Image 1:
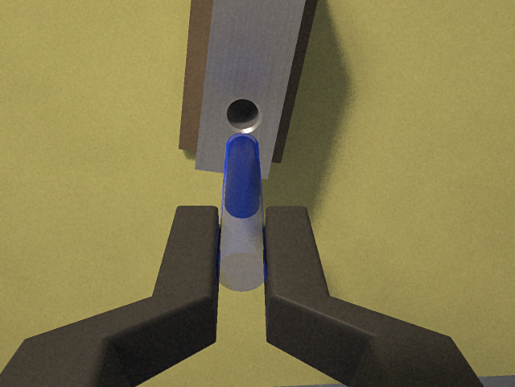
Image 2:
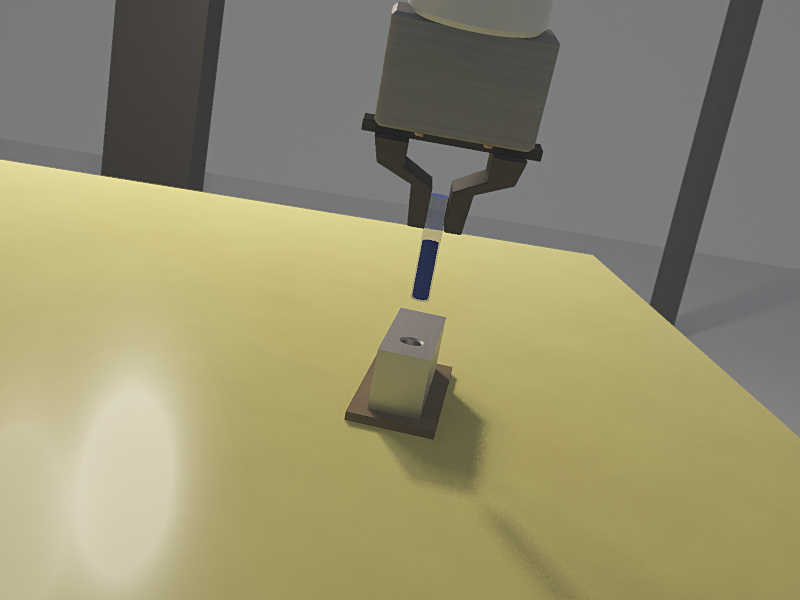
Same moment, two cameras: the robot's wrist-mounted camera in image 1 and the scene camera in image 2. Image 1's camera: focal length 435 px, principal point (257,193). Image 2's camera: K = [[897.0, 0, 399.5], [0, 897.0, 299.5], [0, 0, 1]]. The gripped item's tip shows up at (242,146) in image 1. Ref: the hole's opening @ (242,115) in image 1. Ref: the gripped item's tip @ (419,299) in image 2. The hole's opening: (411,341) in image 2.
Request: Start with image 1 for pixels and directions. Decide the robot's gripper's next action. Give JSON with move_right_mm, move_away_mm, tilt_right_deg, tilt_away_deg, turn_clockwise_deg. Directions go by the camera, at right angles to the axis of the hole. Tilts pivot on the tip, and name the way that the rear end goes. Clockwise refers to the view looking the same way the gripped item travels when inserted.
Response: {"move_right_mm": 0.0, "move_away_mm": -0.3, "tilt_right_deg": 0, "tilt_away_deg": 0, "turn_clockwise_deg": 0}
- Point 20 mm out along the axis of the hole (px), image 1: (242,139)
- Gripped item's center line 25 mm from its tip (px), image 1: (242,189)
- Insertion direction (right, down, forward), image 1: [-0.03, -0.53, 0.85]
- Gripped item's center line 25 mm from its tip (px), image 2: (428,254)
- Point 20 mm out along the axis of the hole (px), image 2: (418,306)
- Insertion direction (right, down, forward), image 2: [-0.17, 0.95, 0.27]
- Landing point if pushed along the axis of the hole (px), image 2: (411,341)
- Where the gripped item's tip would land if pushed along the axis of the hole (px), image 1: (242,116)
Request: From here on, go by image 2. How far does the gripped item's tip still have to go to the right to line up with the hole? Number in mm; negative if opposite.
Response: 0.0
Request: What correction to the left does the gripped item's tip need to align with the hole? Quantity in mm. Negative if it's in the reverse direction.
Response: 0.0
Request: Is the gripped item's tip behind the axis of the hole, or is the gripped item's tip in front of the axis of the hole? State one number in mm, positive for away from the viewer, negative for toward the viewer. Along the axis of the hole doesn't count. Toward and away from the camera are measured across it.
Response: -0.3
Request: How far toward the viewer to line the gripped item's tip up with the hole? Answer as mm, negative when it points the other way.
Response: -0.3
